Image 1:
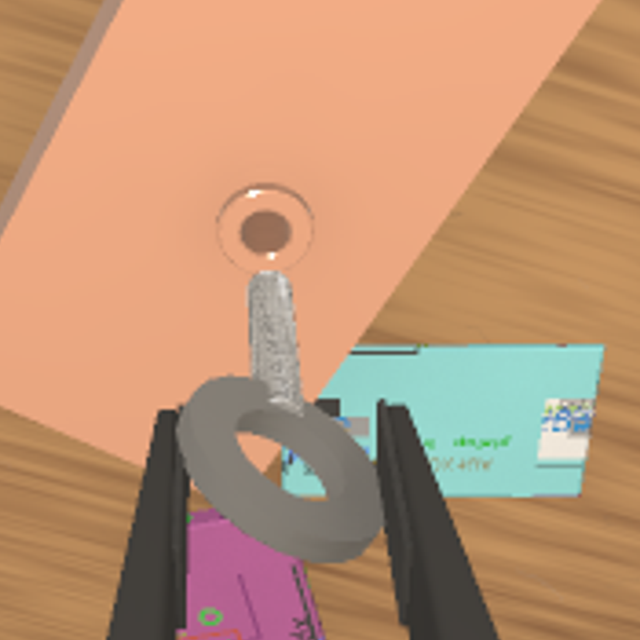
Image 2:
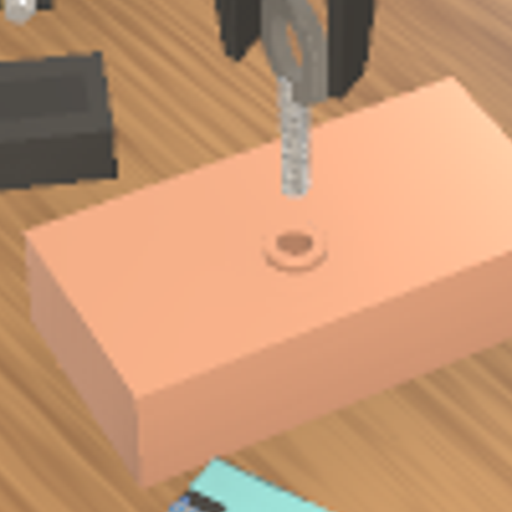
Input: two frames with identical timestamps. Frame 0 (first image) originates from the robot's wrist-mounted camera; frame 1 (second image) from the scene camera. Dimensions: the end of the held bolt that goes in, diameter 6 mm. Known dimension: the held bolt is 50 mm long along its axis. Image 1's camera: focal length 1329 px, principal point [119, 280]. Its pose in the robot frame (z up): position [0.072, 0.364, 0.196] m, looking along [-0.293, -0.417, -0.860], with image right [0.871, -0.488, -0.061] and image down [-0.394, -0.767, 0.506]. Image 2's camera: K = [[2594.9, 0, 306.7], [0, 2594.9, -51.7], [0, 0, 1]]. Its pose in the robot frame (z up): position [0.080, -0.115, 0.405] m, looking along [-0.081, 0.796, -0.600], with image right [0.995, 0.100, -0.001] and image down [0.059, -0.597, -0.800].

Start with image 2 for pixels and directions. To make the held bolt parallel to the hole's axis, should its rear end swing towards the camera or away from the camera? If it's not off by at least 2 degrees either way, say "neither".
neither
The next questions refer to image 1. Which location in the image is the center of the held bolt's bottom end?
[269, 288]
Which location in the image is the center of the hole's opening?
[265, 234]
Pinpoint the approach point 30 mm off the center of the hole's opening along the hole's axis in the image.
[273, 351]
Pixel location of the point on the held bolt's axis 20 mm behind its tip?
[275, 373]
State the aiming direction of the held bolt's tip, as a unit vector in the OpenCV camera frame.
[0.06, -0.50, 0.86]
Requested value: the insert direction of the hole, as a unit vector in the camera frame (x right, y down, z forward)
[0.06, -0.51, 0.86]
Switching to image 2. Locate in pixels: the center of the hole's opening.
[295, 242]
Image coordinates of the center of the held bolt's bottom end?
[294, 189]
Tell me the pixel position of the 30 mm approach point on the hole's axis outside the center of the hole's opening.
[294, 133]
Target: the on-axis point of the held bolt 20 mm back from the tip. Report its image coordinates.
[294, 114]
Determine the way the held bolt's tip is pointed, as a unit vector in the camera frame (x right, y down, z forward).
[0.00, 0.80, 0.60]
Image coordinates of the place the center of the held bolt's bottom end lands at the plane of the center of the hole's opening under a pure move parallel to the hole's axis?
[295, 242]
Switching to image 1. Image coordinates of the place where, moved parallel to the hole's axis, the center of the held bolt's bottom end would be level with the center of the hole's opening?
[265, 234]
